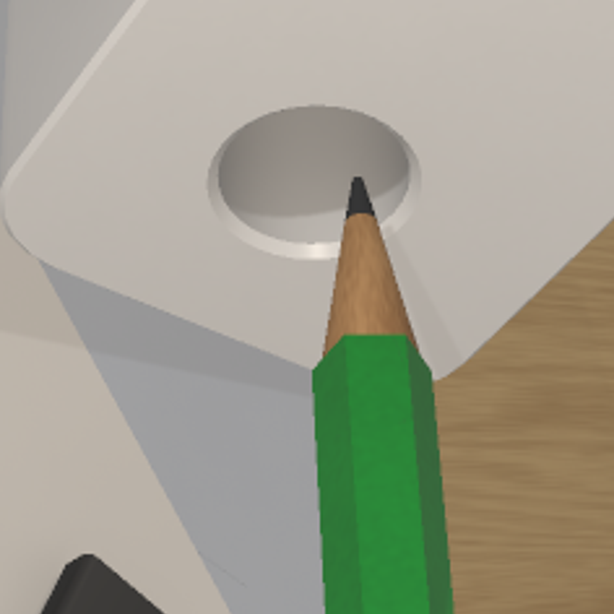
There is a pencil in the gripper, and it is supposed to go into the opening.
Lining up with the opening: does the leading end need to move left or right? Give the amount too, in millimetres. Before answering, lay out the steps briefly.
Leading end at [357, 180], opening at [314, 185]
Gap along the axis ≈ 1.4 mm
Pushed straight in, it lands at [356, 165]
Its miss has a component of 43.1 px right
Scale that way ≈ 15.26 px/mm
Offset = 43.1 / 15.26 = 2.8 mm
Answer: left, 2.8 mm
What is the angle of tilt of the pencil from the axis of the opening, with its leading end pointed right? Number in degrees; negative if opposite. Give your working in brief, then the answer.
Leading end at [357, 180]
30 mm back along its center line: [384, 536]
If it were straight, that would be at [378, 554]
The difference has a component of 6.6 px right
At about 17.18 px/mm, that's 6.6 / 17.18 = 0.4 mm
Its rear end leans asin(0.4 / 30) = 1° that way, so its leading end points left
Answer: -1
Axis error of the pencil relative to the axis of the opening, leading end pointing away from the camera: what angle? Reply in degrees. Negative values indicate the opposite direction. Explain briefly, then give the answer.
Leading end at [357, 180]
30 mm back along its center line: [384, 536]
If it were straight, that would be at [378, 554]
The difference has a component of 17.4 px toward the camera
At about 10.16 px/mm, that's 17.4 / 10.16 = 1.7 mm
Its rear end leans asin(1.7 / 30) = 3° that way, so its leading end points away from the camera
Answer: +3
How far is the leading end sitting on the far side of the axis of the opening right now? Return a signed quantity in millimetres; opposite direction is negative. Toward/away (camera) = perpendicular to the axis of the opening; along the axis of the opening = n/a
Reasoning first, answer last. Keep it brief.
Leading end at [357, 180], opening at [314, 185]
Gap along the axis ≈ 1.4 mm
Pushed straight in, it lands at [356, 165]
Its miss has a component of 18.2 px toward the camera
Scale that way ≈ 10.95 px/mm
Offset = 18.2 / 10.95 = 1.7 mm
Answer: -1.7
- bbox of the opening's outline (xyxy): [218, 114, 410, 251]
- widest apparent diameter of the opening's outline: 192 px
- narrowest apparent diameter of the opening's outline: 137 px
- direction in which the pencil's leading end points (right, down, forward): [-0.06, -0.81, 0.58]
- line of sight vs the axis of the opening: 46°
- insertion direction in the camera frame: [-0.05, -0.84, 0.54]
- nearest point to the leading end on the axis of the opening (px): [315, 200]
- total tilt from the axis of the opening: 3°
